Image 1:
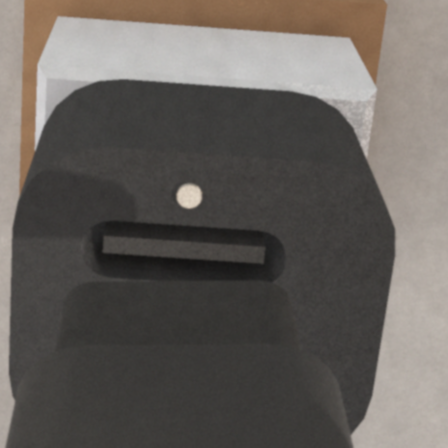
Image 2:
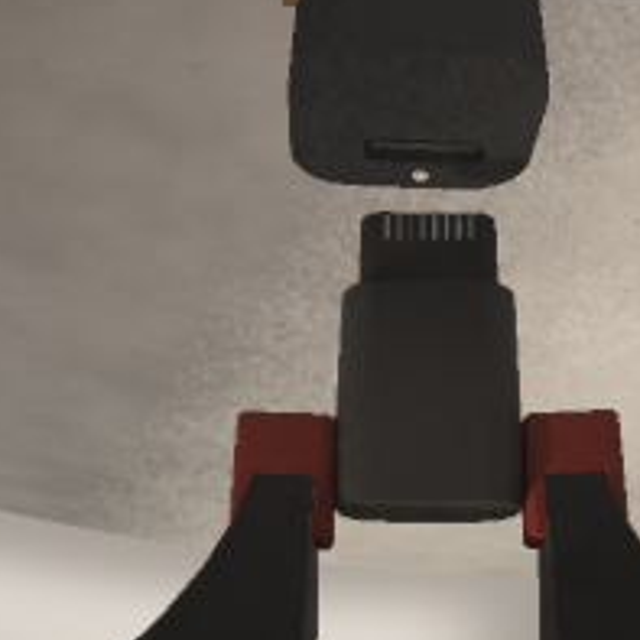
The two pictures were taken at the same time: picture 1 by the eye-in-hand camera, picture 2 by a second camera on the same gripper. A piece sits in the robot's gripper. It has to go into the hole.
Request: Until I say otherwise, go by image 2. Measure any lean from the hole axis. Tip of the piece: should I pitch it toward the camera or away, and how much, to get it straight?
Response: Toward, 2°

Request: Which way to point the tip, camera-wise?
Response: Toward the camera.

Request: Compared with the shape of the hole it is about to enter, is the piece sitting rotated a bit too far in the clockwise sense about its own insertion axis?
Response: No

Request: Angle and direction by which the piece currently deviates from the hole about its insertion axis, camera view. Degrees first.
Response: 4° counterclockwise

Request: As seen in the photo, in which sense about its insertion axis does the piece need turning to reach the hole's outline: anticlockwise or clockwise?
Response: clockwise

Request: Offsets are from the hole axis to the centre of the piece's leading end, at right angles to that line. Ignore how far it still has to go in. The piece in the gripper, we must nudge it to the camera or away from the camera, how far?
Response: To the camera, 0.9 mm.

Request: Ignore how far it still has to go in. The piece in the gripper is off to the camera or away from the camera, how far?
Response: Away from the camera, 0.9 mm.

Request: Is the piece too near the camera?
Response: No
